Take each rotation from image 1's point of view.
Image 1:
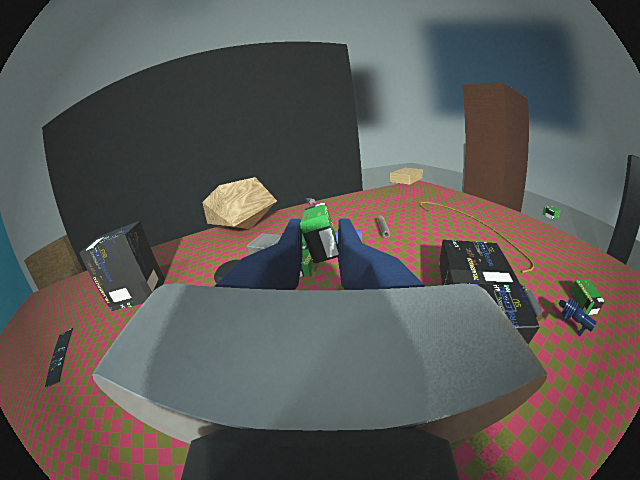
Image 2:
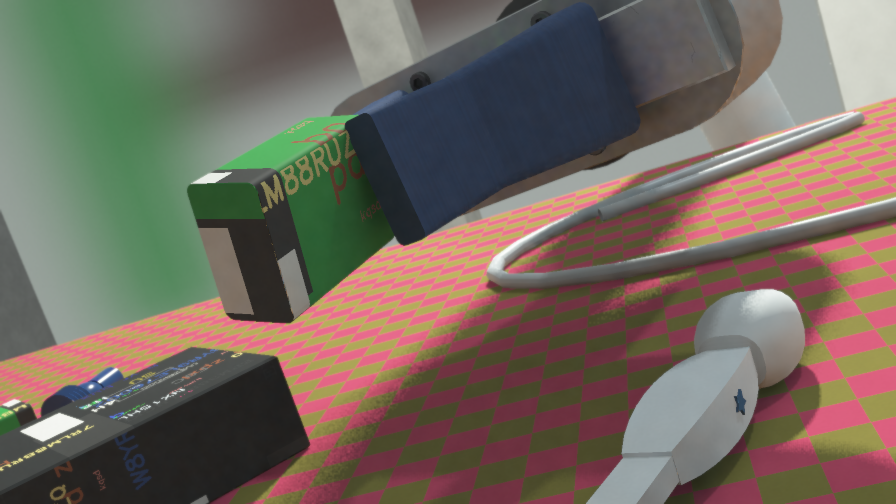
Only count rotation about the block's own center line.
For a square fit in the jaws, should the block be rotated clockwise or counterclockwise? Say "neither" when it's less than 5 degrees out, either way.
clockwise
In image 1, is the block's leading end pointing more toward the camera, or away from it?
away
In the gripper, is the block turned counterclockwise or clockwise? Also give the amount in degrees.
counterclockwise, 18 degrees
